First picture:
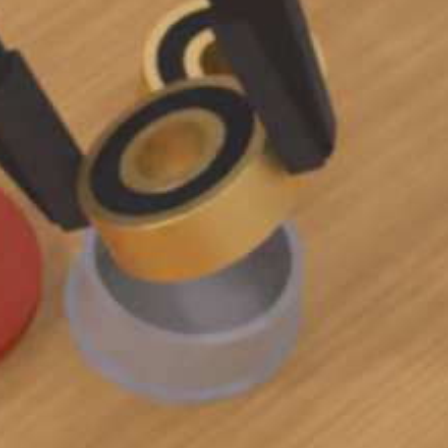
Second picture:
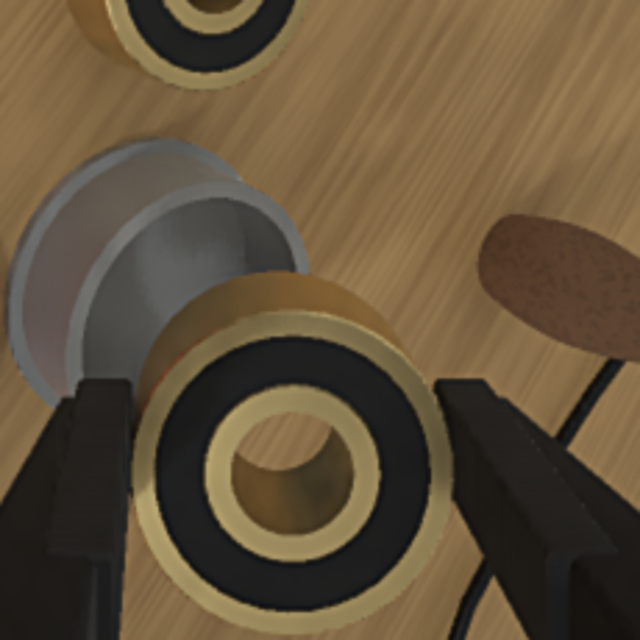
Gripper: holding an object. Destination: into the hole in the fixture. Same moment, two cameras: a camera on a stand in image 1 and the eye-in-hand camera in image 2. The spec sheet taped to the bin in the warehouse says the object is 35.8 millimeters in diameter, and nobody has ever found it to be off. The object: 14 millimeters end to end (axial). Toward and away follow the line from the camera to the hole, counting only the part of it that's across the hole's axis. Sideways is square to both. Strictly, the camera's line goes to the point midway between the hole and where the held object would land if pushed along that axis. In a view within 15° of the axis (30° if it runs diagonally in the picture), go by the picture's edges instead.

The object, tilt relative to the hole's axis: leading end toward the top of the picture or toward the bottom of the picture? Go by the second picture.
up
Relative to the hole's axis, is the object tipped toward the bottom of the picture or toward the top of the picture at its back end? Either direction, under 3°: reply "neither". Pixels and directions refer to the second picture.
down
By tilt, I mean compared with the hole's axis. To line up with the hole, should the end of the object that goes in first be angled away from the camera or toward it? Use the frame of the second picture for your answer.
toward
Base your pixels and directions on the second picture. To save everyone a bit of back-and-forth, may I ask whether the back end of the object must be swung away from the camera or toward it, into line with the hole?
Away
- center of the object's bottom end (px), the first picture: [202, 204]
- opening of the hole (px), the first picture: [192, 253]
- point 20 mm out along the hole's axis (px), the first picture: [206, 185]
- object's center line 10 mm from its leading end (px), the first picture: [179, 165]
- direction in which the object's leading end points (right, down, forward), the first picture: [0.52, 0.59, 0.62]
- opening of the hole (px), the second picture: [197, 323]
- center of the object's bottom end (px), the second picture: [277, 415]
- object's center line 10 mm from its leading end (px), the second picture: [288, 456]
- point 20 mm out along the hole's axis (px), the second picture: [284, 391]
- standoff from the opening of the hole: 19.0 mm
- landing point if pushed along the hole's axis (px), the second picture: [195, 347]
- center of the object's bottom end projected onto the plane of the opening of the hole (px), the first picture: [189, 268]
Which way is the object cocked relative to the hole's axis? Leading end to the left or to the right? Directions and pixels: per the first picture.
right
